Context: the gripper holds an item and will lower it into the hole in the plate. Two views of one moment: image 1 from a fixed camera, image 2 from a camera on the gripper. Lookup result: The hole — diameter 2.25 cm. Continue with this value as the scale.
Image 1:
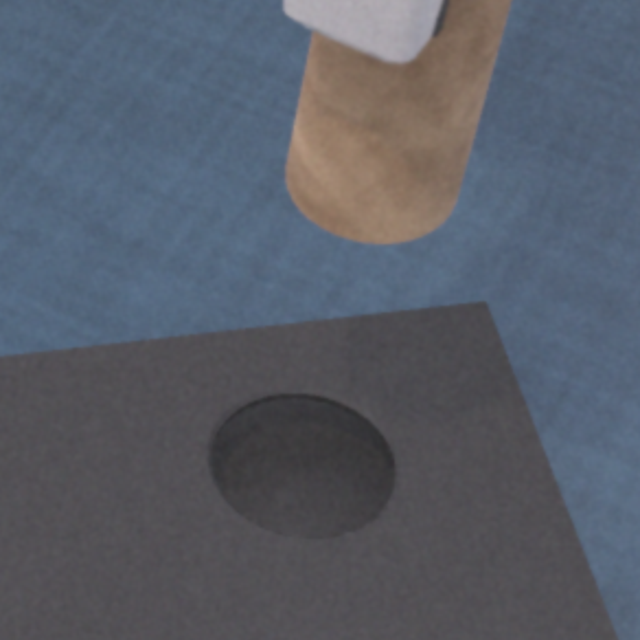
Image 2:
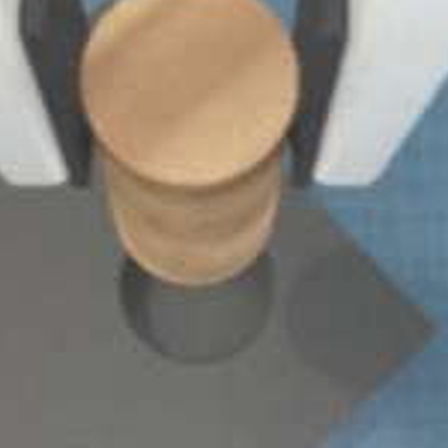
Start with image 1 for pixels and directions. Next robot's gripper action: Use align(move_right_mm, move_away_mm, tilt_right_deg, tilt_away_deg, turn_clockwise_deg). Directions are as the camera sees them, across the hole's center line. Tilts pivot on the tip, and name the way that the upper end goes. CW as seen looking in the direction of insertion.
align(-0.3, -0.1, 0, 0, 0)
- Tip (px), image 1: (371,180)
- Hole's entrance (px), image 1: (303,461)
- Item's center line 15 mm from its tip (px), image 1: (395,80)
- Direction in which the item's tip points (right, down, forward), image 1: [0.03, 0.61, 0.80]
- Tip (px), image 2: (194,206)
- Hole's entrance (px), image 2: (196,285)
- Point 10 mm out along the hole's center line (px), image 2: (196,272)
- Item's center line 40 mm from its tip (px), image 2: (190,96)
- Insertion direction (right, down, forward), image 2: [0.00, 0.16, 0.99]
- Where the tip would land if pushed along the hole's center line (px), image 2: (197,287)
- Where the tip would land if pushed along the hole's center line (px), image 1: (306,461)
